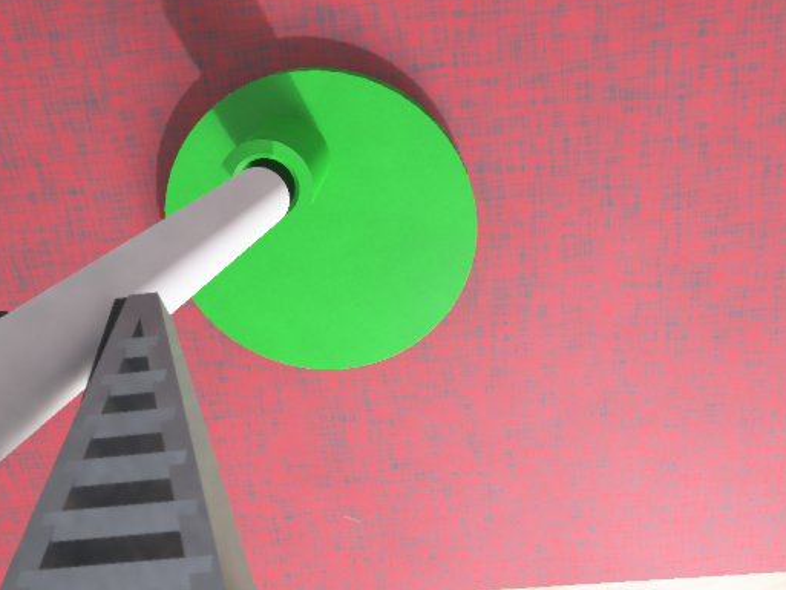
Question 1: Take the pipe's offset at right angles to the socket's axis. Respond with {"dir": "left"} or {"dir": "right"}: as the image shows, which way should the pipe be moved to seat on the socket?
{"dir": "left"}

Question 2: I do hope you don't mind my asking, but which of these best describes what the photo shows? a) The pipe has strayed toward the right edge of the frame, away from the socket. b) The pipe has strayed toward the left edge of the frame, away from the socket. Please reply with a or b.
a

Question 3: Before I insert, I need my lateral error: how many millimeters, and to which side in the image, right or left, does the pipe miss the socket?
0.8 mm, right

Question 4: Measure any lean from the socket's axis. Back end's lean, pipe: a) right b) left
b

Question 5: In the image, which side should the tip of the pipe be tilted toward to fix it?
Left

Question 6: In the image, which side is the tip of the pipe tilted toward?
Right
